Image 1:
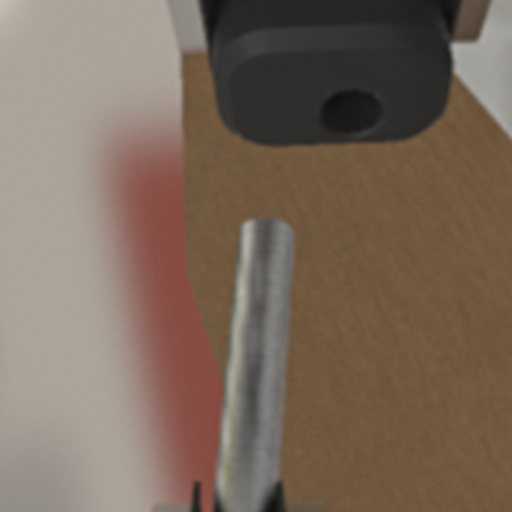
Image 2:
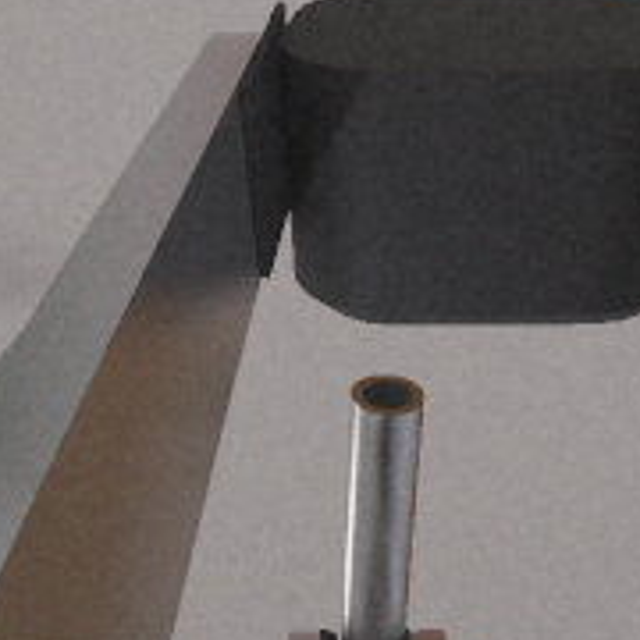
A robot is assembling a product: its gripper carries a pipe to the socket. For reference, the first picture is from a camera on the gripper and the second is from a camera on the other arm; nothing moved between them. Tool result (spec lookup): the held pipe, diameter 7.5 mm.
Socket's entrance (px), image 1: [351, 114]
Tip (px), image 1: [267, 234]
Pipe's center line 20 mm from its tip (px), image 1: [256, 367]
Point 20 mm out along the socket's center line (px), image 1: [365, 226]
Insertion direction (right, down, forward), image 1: [0.00, -0.89, 0.46]
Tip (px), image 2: [387, 394]
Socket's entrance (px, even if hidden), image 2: [518, 253]
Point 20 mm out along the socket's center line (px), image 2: [518, 423]
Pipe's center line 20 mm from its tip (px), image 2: [378, 535]
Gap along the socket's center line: 18 mm
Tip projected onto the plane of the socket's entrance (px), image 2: [379, 238]
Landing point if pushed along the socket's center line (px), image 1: [263, 132]

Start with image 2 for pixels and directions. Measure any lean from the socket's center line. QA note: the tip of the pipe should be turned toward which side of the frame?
Left

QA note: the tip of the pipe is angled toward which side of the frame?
Right

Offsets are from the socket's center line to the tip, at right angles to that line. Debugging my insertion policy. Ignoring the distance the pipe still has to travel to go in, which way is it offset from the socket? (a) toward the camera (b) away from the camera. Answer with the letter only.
b

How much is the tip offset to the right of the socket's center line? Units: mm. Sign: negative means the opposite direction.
-13

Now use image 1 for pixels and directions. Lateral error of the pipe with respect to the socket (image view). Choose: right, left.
Left

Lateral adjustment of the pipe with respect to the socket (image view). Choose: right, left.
Right

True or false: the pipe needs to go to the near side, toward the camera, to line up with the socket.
True
